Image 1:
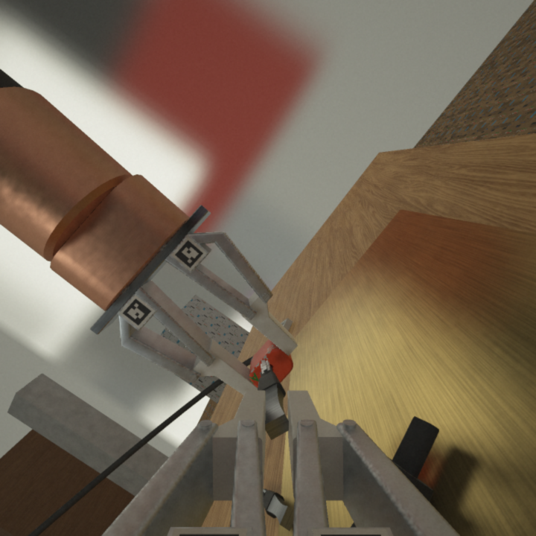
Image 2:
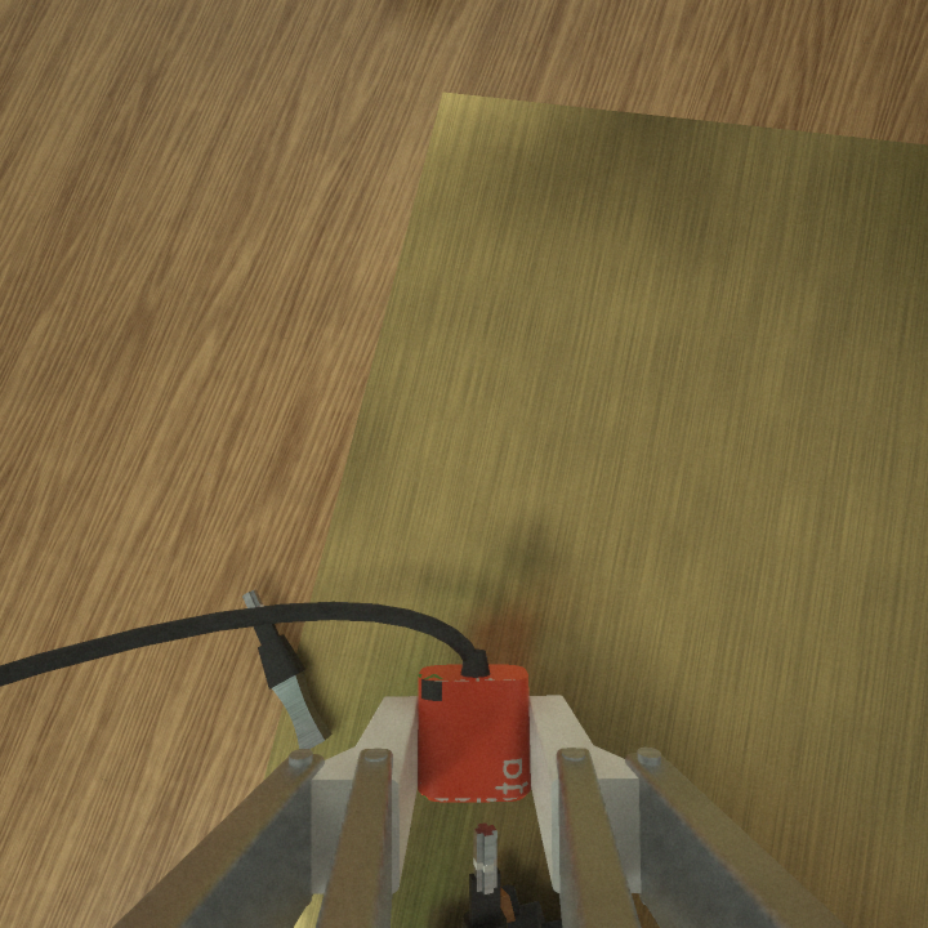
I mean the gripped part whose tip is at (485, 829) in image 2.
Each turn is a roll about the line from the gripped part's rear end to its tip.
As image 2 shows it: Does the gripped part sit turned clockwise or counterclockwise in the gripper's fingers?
clockwise
